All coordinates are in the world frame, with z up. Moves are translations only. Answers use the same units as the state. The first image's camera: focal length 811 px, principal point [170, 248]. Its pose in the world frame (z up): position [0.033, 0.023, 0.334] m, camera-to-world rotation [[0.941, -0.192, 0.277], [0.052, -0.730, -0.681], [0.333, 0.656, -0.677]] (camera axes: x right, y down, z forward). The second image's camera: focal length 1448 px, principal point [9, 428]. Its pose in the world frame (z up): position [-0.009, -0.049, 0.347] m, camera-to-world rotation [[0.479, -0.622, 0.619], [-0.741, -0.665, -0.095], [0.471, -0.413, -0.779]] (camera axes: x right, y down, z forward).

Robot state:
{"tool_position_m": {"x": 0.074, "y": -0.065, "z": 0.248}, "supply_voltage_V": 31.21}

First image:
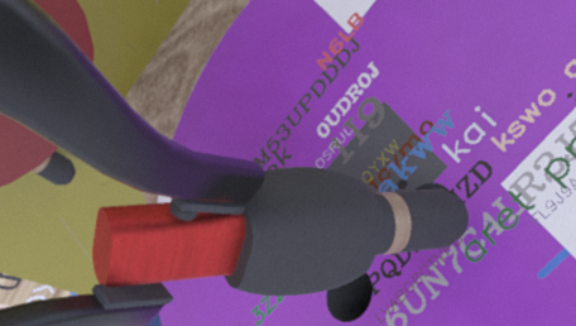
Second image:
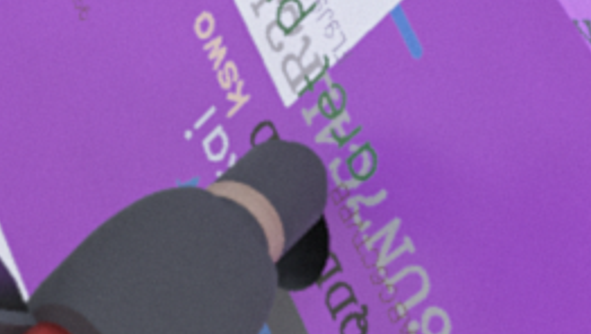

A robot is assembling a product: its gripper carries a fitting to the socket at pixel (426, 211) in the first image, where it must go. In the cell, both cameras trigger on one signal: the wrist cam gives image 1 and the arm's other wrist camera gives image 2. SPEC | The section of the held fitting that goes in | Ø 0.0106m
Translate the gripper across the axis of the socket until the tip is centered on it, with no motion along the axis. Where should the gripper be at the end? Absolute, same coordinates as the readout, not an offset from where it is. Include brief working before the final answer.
Now at {"x": 0.074, "y": -0.065, "z": 0.248}
Move by {"x": -0.002, "y": -0.003, "z": -0.008}
x: 0.074 - 0.002 = 0.072
y: -0.065 - 0.003 = -0.068
z: 0.248 - 0.008 = 0.240
Final answer: {"x": 0.072, "y": -0.068, "z": 0.240}
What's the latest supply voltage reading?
31.21 V
